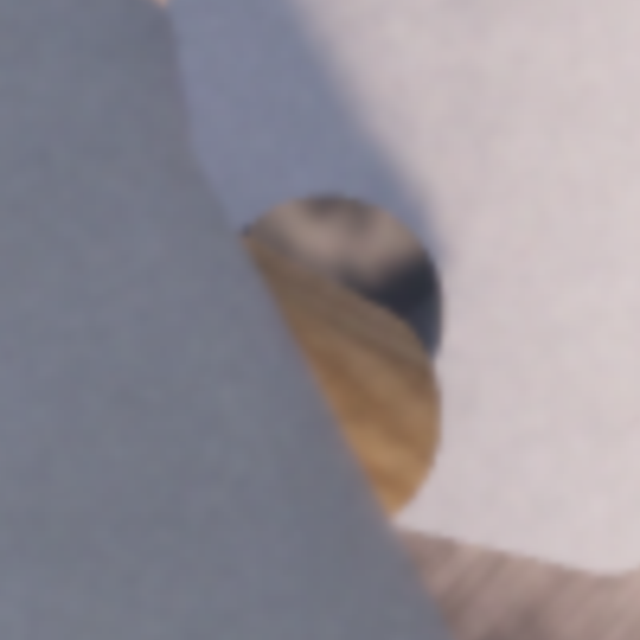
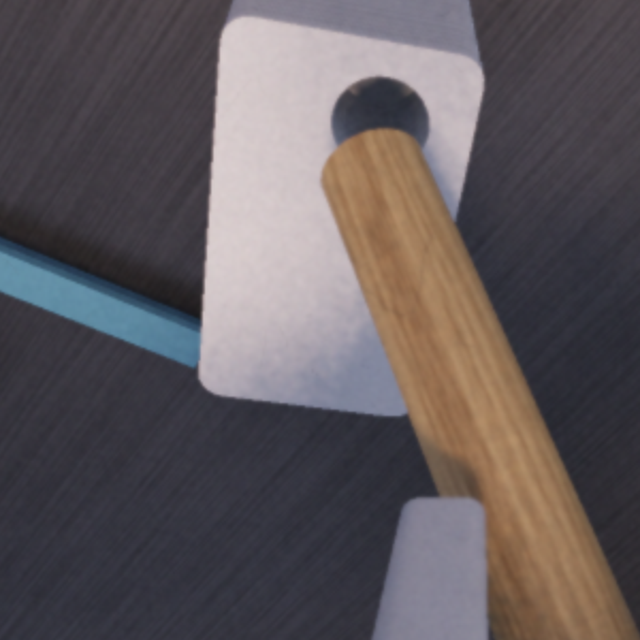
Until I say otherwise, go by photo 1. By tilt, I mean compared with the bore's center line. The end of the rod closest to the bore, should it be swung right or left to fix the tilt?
It should be swung left.
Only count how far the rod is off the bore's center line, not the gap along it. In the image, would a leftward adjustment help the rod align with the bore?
Yes
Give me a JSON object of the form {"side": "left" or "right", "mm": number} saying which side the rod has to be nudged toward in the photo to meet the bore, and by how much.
{"side": "left", "mm": 1.1}
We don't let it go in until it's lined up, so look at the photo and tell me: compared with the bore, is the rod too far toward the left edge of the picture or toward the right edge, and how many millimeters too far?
Toward the right edge, 1.1 mm
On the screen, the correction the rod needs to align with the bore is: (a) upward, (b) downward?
(a) upward
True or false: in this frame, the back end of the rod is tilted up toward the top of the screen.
True
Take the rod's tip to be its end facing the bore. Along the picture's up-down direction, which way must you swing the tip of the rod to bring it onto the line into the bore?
Upward
